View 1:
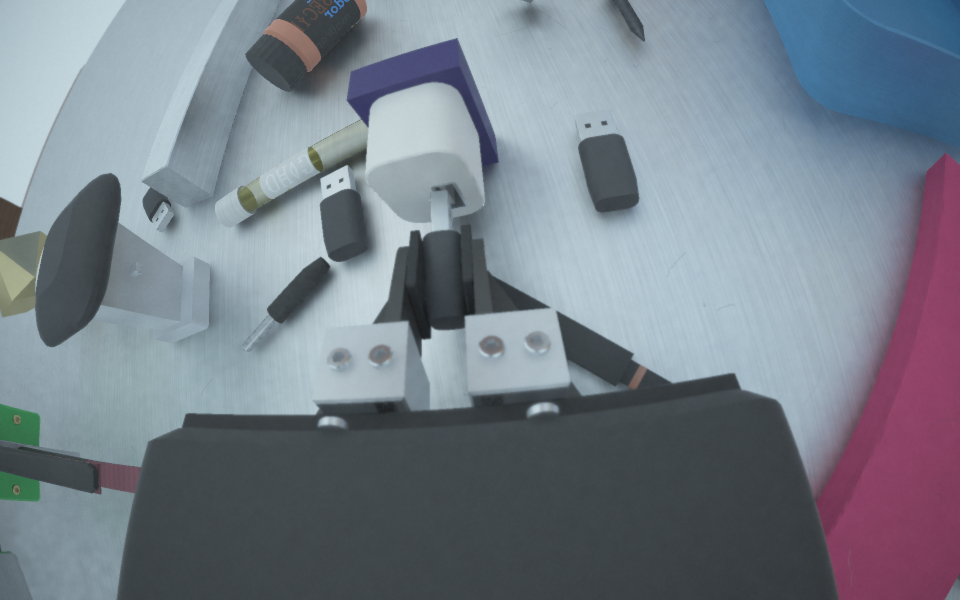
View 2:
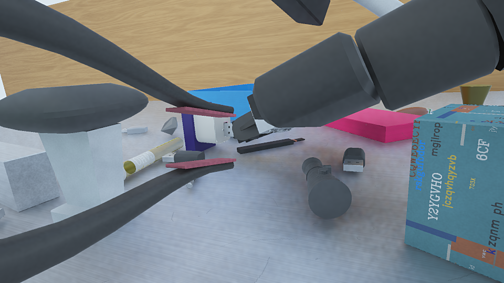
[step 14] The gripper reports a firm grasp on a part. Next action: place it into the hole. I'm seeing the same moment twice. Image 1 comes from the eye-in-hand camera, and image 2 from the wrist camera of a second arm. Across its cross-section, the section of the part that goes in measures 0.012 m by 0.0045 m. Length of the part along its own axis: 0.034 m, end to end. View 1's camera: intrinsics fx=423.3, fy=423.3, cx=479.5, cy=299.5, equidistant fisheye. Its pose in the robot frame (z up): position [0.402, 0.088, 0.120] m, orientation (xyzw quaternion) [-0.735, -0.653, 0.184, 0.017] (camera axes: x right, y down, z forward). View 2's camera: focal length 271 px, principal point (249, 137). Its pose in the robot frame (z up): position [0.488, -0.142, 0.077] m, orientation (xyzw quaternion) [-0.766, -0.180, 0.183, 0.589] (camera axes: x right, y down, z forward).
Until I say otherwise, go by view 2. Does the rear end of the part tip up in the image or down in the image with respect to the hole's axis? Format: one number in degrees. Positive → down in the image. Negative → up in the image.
-0.3

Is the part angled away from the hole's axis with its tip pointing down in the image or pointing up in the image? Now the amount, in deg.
Down, 0.3°

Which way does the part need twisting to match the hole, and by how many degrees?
Counterclockwise, 11.6°

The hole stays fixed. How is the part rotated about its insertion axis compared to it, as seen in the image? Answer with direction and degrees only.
clockwise 11.6 degrees

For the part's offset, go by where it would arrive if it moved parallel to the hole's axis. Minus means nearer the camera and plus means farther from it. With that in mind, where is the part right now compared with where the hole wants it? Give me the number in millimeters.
-3 mm

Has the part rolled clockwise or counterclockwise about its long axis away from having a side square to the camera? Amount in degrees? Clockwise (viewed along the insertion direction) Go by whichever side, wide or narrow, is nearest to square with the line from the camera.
Hard to tell from this view: probably between 4.0° clockwise and 29.0° counterclockwise. I'd look again from closer, or from another side.

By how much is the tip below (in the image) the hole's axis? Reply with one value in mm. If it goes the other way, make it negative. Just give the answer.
1
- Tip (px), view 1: (441, 201)
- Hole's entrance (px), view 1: (450, 197)
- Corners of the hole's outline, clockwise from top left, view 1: (434, 187), (452, 183), (465, 205), (449, 209)
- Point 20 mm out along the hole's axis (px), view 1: (454, 266)
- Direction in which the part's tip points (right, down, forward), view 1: [-0.09, -0.95, 0.30]
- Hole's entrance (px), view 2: (226, 128)
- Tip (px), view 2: (225, 129)
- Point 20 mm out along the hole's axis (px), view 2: (244, 129)
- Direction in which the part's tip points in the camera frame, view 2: [-0.87, -0.06, 0.49]
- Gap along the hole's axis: 1 mm
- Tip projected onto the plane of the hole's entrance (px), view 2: (224, 129)
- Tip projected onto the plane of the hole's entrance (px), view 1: (441, 199)

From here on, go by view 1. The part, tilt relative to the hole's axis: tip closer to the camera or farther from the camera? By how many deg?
Farther, 0.3°

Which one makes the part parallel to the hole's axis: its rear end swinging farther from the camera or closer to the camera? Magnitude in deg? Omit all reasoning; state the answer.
Farther, 0.3°
